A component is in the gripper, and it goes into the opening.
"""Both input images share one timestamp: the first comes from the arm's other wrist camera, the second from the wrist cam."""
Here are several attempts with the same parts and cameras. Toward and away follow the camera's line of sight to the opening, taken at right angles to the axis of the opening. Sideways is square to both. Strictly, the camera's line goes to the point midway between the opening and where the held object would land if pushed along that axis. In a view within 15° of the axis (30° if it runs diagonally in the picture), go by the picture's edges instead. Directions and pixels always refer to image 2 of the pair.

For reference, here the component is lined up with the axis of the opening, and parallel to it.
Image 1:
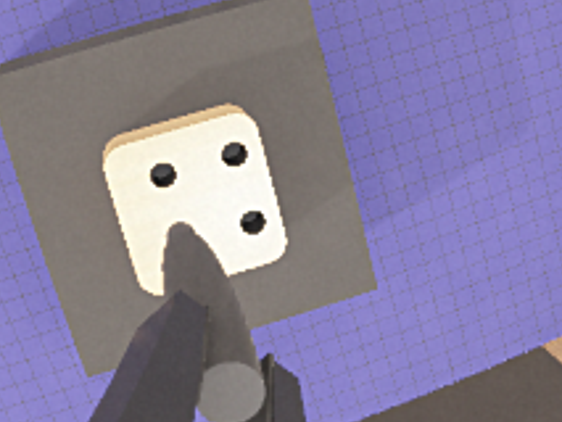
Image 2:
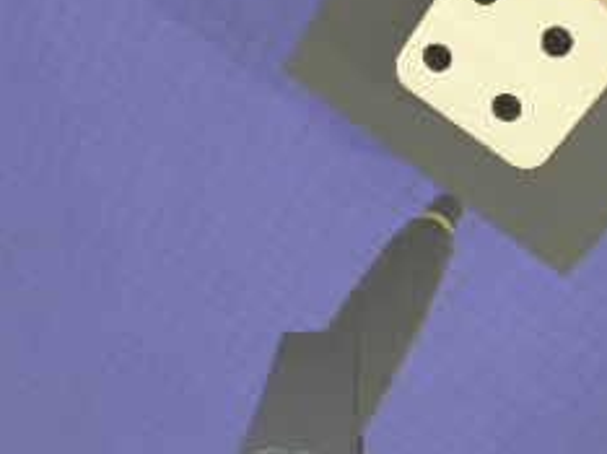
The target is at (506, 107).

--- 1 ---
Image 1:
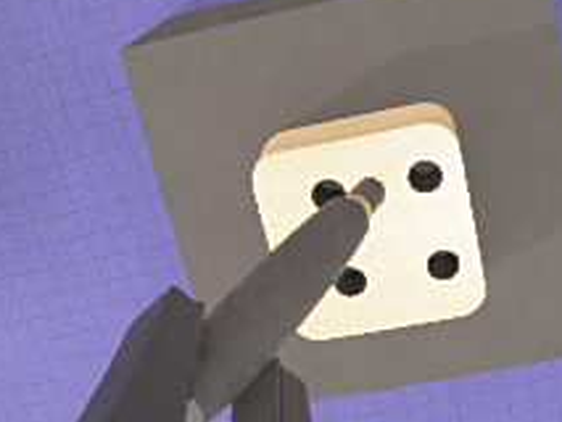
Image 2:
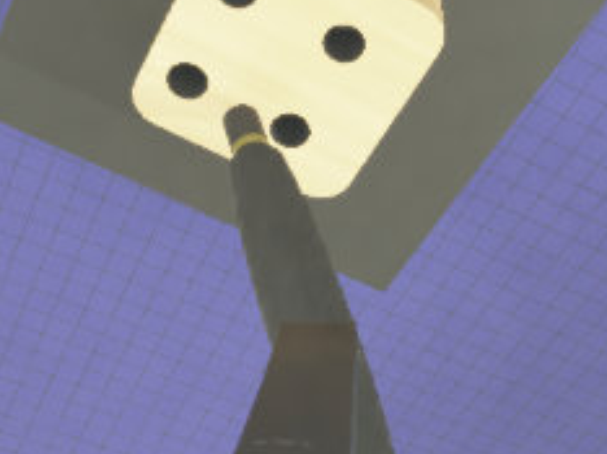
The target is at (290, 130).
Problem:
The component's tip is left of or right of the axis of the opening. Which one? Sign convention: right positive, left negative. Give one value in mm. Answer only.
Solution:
-11
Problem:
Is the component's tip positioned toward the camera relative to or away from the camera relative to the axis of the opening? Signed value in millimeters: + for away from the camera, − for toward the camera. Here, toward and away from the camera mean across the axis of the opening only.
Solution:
-3
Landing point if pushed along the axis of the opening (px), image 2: (242, 109)

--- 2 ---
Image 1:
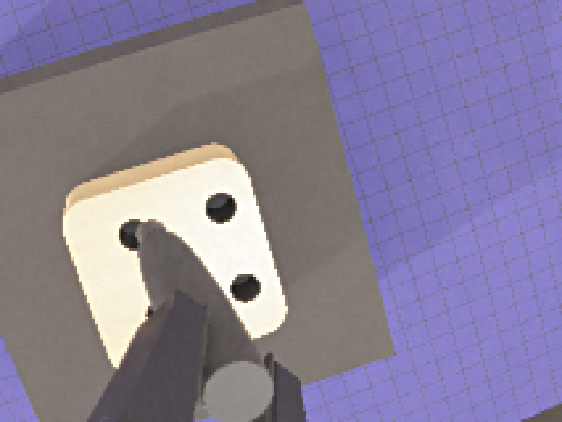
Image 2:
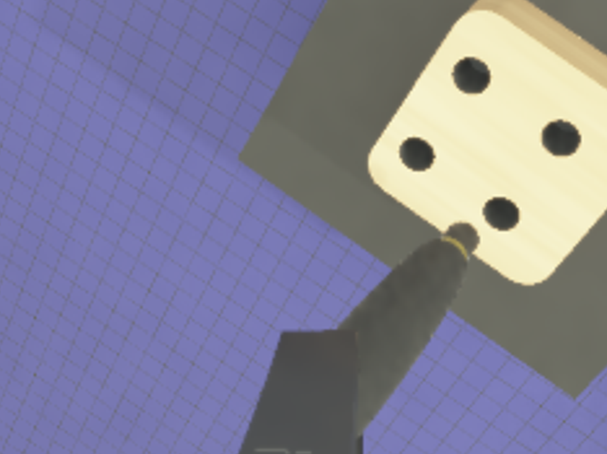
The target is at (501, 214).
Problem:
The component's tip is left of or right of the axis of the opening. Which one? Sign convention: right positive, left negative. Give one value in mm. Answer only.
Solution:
-6
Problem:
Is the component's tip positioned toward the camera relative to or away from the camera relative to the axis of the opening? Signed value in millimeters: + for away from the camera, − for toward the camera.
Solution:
+2
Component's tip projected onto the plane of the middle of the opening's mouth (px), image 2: (477, 211)
